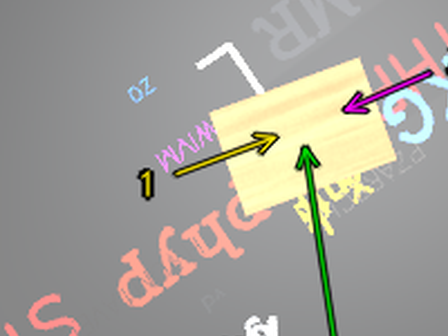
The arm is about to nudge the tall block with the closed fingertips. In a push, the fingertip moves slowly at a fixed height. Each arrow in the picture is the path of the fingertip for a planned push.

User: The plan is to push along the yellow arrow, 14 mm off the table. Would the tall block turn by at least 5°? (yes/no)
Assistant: no
